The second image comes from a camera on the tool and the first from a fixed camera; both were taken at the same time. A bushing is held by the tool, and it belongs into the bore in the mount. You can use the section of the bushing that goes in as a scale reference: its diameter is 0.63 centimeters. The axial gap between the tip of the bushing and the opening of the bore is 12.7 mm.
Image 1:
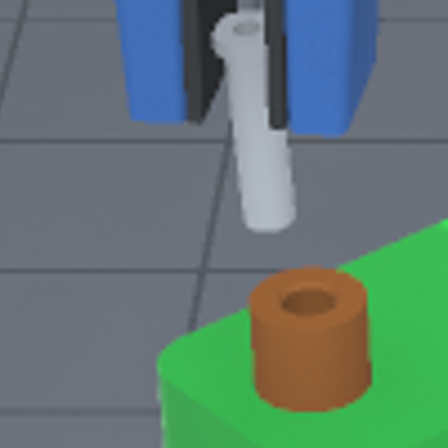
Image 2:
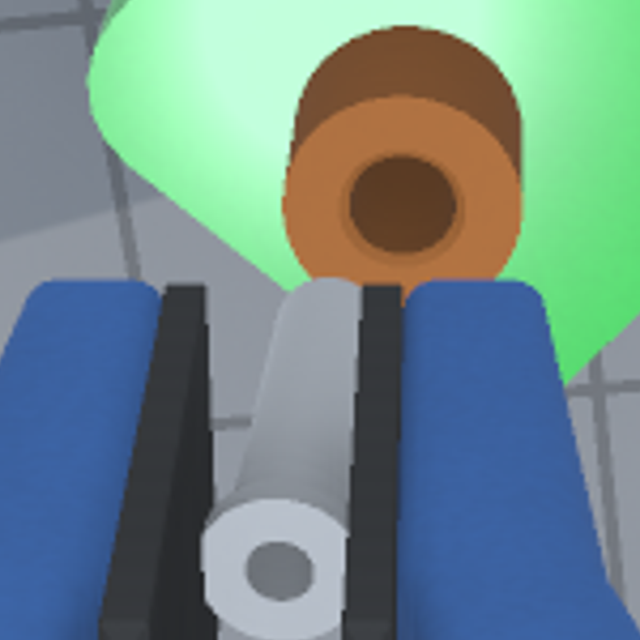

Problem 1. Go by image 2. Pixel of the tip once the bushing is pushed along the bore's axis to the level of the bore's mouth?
(341, 236)

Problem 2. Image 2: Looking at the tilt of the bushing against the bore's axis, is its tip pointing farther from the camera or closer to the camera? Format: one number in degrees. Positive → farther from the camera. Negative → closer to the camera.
-2.0

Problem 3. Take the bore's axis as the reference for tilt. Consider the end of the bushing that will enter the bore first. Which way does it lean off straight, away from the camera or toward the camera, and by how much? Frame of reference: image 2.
Toward the camera, 2.0°

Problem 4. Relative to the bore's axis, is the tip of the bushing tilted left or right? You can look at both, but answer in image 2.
right

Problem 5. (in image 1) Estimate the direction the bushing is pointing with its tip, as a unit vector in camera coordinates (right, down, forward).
[0.12, 0.78, 0.61]

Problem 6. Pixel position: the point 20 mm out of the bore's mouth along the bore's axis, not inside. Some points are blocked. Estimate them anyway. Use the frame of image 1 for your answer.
(300, 160)

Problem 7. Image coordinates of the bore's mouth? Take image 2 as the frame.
(402, 209)

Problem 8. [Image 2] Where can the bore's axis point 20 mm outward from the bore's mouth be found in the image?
(390, 353)

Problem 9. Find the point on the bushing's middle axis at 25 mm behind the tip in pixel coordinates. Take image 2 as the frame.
(283, 551)

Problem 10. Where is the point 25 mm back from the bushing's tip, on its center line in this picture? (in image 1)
(248, 41)

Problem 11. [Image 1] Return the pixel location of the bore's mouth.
(308, 298)

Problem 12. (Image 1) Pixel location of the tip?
(270, 217)

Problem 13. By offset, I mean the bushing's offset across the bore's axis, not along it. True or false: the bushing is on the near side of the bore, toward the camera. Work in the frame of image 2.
False

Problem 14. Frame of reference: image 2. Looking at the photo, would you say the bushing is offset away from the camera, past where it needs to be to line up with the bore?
Yes

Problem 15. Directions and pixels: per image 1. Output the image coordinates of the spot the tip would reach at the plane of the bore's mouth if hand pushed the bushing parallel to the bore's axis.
(275, 304)

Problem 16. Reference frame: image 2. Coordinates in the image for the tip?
(330, 326)

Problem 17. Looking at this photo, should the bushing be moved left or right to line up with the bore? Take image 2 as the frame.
It should be moved right.

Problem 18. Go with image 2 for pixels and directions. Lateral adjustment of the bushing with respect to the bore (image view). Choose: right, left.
Right

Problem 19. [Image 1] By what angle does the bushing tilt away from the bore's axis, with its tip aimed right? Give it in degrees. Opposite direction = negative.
2.8

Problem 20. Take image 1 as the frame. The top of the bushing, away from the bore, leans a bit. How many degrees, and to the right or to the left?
2.8° to the left
